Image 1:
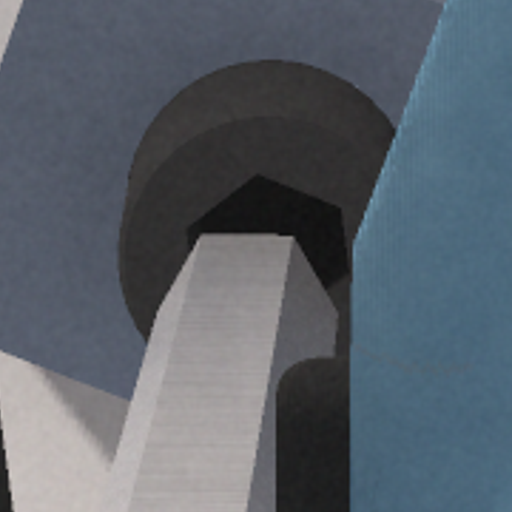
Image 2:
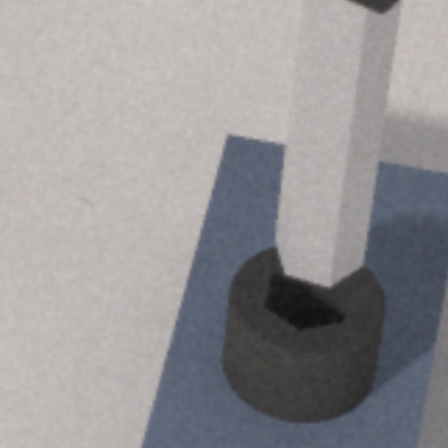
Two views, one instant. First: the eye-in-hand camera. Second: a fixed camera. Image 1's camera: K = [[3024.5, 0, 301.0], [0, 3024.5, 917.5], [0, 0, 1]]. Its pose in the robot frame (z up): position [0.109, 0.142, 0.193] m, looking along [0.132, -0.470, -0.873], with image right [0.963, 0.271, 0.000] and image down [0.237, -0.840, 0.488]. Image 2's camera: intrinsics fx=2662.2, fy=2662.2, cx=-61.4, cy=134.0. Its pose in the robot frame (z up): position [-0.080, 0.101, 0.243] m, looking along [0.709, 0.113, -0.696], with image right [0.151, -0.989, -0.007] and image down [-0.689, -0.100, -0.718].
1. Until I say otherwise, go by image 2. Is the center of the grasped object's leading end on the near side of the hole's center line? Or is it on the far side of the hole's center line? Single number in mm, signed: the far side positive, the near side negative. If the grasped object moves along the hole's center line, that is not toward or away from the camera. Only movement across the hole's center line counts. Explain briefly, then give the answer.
Image 2: tip at x=318, y=256, hole at x=307, y=297
Image 1: tip at x=248, y=309, hole at x=269, y=262
Let g be the gap along the axis, d the offset away from image 2's camera, and s the offset to the right in image 2
s ≈ 0.6 mm
In image 2 it looks 4.6 mm out along the axis: 0.68 g + 0.73 d = 4.6
In image 1 it looks -1.1 mm across the axis (right is positive): 0.96 d - 0.28 s = -1.1
Solving: g = 7.8 mm, d = -1.0 mm
So: -1.0

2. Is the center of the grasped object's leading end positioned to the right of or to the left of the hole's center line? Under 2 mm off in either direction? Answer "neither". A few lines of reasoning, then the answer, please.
Tip at x=318, y=256, hole at x=307, y=297
Gap along the axis ≈ 7.7 mm
Pushed straight in, it lands at x=311, y=304
Its miss has a component of 5.3 px right
Scale that way ≈ 9.22 px/mm
Offset = 5.3 / 9.22 = 0.6 mm
So: neither

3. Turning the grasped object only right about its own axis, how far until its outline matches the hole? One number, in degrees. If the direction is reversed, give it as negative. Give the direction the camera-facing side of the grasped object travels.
-22

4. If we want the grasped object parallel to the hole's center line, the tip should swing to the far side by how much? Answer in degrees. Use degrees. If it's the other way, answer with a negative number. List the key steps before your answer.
Tip at x=318, y=256
30 mm back along its center line: x=344, y=59
If it were straight, that would be at x=346, y=49
The difference has a component of 9.5 px to the near side
At about 6.72 px/mm, that's 9.5 / 6.72 = 1.4 mm
Its tail end leans asin(1.4 / 30) = 3° that way, so its tip points to the far side
So: -3
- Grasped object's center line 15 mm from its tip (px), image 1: x=230, y=397
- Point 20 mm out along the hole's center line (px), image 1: x=266, y=380
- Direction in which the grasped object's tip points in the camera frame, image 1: [0.04, -0.47, 0.88]
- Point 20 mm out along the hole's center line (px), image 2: x=324, y=168
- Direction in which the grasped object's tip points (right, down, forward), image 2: [0.02, 0.68, 0.73]
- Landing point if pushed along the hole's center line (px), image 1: x=250, y=266

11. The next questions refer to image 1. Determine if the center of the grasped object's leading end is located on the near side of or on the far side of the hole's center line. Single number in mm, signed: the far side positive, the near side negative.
+0.3
